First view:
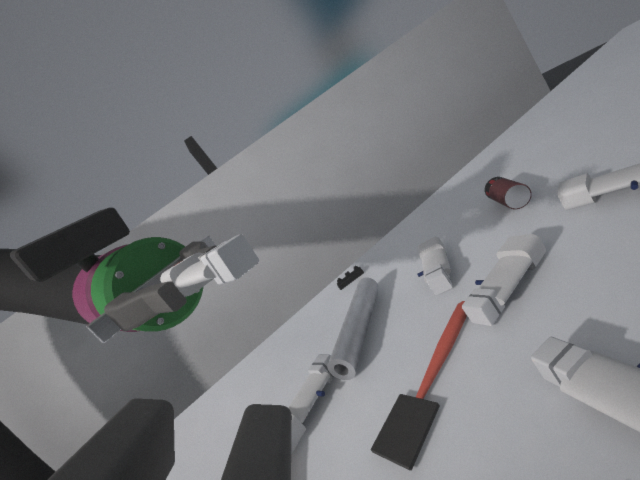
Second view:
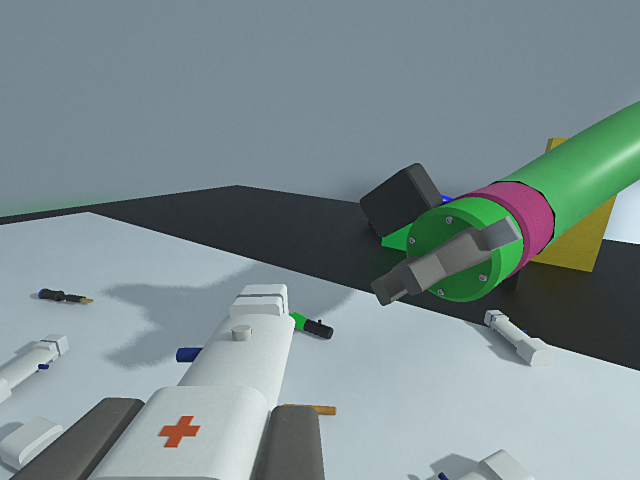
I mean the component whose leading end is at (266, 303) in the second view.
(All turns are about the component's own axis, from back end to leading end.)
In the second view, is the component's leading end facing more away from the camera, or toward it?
Away

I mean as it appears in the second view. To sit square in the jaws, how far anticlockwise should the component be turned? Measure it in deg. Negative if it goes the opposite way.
-5
